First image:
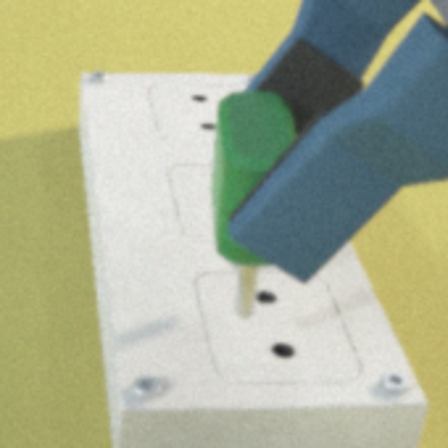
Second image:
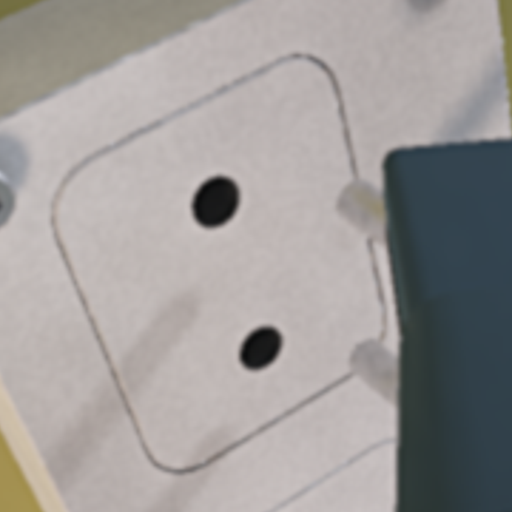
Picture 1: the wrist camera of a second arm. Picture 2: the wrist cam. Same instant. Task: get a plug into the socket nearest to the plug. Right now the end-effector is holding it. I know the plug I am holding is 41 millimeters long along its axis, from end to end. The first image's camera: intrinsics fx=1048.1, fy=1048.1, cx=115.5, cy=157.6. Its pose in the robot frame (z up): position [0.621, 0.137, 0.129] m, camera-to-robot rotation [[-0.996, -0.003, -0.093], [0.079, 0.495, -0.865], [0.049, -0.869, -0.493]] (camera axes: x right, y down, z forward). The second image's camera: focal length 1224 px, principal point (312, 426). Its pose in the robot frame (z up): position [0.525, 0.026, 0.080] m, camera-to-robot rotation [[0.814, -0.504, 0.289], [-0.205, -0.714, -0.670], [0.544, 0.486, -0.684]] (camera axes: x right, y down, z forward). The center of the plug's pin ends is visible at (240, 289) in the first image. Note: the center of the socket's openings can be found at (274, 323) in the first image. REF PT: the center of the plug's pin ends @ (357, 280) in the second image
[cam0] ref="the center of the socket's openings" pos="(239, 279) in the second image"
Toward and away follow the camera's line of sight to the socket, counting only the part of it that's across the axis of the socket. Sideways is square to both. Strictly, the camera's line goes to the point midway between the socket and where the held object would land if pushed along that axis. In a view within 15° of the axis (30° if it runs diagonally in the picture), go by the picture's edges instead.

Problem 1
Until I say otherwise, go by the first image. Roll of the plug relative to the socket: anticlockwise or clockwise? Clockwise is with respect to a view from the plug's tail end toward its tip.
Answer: clockwise

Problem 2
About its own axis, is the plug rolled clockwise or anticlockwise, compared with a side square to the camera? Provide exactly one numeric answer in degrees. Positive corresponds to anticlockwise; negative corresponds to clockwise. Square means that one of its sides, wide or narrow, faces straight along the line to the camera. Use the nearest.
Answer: 7

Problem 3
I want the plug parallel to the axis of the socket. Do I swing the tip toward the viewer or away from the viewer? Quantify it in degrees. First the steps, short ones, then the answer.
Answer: If it were straight, the plug would be seen about 54° from end-on
It's seen about 56° from end-on
Its tail end leans 56 - 54 = 2° away from the viewer, so its tip points toward the viewer
Answer: 2 deg away

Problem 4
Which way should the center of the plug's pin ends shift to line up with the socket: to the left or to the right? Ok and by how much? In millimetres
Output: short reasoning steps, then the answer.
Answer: Tip at (240, 289), socket at (274, 323)
Gap along the axis ≈ 9.3 mm
Pushed straight in, it lands at (236, 322)
Its miss has a component of 37.3 px to the left
Scale that way ≈ 4.48 px/mm
Offset = 37.3 / 4.48 = 8.3 mm
Answer: 8.3 mm right

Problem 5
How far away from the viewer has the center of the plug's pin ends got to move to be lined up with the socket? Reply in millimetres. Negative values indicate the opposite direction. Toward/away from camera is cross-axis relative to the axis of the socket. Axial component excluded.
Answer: 1.9

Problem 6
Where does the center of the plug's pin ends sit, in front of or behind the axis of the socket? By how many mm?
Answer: 1.9 mm in front
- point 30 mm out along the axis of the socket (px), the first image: (291, 211)
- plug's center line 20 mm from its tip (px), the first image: (249, 210)
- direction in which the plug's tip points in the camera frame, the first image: [-0.03, 0.89, 0.45]
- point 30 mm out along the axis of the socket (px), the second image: (413, 418)
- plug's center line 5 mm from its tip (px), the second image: (387, 302)
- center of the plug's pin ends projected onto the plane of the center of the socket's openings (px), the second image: (307, 245)

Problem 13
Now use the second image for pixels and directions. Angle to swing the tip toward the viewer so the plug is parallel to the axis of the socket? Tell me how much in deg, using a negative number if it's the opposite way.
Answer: -3

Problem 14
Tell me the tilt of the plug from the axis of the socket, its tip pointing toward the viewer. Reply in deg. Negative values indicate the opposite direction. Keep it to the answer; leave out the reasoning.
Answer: 3

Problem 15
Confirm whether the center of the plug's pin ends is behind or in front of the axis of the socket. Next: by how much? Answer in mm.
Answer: 4.7 mm behind

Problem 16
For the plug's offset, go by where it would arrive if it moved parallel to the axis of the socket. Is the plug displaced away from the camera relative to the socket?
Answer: Yes

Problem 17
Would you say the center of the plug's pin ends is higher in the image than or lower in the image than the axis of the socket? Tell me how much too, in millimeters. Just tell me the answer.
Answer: 7.1 mm higher

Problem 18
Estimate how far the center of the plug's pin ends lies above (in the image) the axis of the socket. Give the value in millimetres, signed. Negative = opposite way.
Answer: 7.1
